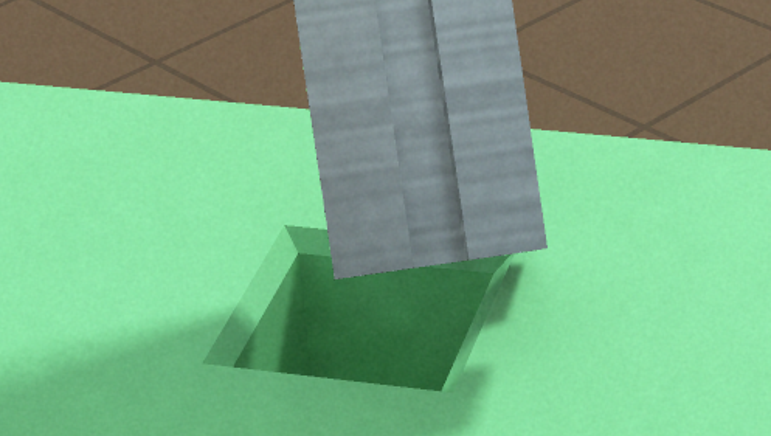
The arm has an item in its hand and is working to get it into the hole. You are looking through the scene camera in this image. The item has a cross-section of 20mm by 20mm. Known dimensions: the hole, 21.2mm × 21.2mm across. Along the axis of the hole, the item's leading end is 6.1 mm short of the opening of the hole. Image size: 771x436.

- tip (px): [436, 264]
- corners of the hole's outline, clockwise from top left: [296, 237], [493, 257], [438, 378], [228, 353]
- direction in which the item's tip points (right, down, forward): [0.14, 0.99, 0.04]
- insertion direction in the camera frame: [0.05, 0.81, 0.58]
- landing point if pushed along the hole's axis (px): [440, 315]
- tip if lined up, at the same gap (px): [359, 253]
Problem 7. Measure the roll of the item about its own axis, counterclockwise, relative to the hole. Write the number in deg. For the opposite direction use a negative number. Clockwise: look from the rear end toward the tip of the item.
+21
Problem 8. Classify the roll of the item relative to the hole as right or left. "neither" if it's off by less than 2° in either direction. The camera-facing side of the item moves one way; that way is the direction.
right
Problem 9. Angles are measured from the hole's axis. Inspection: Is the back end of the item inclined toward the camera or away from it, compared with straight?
The back end is inclined 34° away from the camera.
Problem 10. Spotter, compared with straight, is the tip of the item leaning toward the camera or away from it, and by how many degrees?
Toward the camera, 34°
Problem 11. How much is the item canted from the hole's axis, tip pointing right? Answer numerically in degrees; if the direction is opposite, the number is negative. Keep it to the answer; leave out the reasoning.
+4
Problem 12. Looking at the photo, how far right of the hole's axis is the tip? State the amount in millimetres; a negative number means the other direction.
+7.4
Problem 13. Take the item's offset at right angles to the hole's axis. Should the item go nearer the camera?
No
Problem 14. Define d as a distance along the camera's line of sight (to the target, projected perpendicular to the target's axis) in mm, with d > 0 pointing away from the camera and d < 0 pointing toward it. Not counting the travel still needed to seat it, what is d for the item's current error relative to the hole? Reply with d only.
-3.1
